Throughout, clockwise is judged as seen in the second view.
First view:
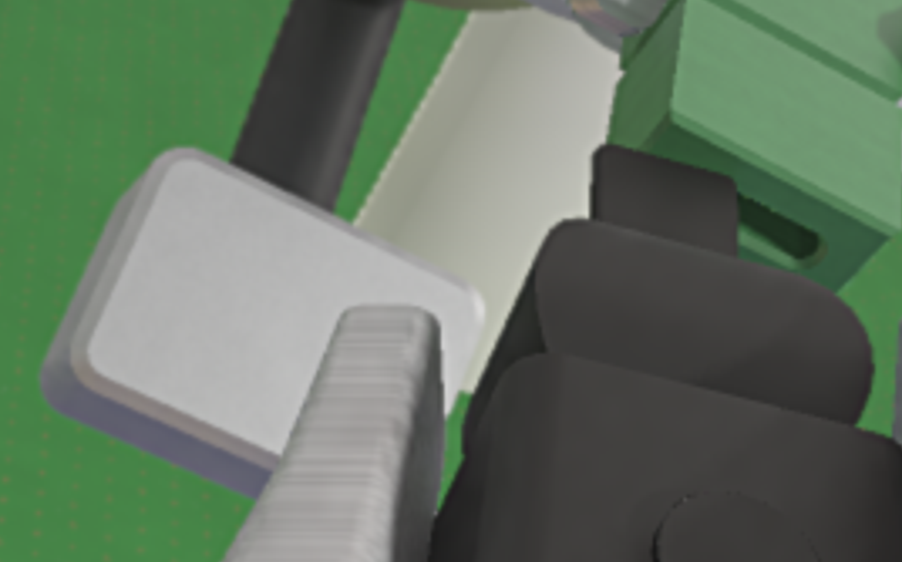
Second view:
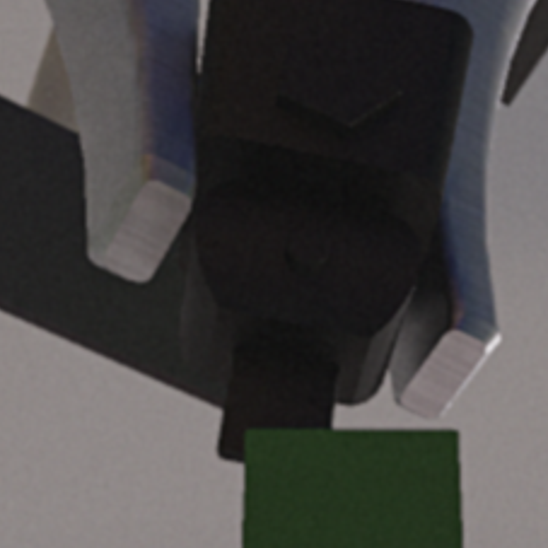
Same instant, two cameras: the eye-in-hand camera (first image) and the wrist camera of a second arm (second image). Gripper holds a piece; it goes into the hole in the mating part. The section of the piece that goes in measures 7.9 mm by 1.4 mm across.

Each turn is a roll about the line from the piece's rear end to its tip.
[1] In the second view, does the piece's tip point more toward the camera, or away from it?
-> Toward
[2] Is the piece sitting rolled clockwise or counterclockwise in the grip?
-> Counterclockwise
